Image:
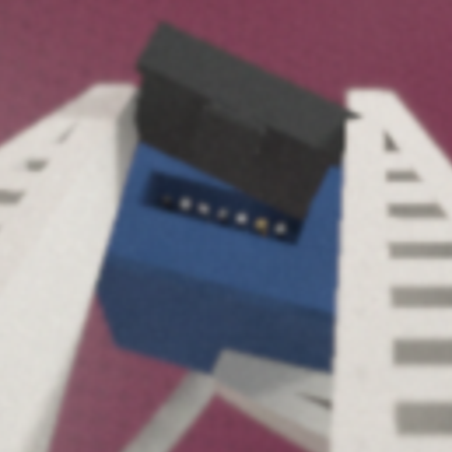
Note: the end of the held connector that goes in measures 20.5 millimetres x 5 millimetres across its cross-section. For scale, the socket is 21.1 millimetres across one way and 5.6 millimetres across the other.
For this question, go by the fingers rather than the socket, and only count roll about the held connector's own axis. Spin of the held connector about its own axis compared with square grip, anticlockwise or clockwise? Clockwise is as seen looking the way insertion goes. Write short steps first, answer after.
Across its leading end, its midline runs from (140, 121) to (310, 202)
Square in the fingers, that would run from (131, 149) to (317, 174)
So it's rolled about 20° clockwise
Answer: clockwise
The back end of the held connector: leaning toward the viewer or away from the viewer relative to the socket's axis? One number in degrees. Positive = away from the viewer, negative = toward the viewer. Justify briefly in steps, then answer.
Leading end at (225, 162)
10 mm back along its center line: (239, 120)
If it were straight, that would be at (217, 105)
The difference has a component of 15.4 px toward the viewer
At about 7.75 px/mm, that's 15.4 / 7.75 = 2.0 mm
Its back end leans asin(2.0 / 10) = 12° that way, so its leading end points away from the viewer
Answer: -12
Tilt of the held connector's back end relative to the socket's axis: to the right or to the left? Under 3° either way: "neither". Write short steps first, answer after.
Leading end at (225, 162)
10 mm back along its center line: (239, 120)
If it were straight, that would be at (217, 105)
The difference has a component of 19.6 px to the right
At about 9.85 px/mm, that's 19.6 / 9.85 = 2.0 mm
Its back end leans asin(2.0 / 10) = 12° that way, so its leading end points to the left
Answer: right
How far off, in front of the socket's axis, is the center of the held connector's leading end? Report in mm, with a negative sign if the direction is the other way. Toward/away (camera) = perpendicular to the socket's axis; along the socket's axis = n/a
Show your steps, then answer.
Leading end at (225, 162), socket at (221, 206)
Gap along the axis ≈ 17.6 mm
Pushed straight in, it lands at (237, 246)
Its miss has a component of 41.2 px toward the viewer
Scale that way ≈ 6.89 px/mm
Offset = 41.2 / 6.89 = 6.0 mm
Answer: 6.0
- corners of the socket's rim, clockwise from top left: (150, 168), (310, 209), (296, 246), (134, 203)
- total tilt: 16°
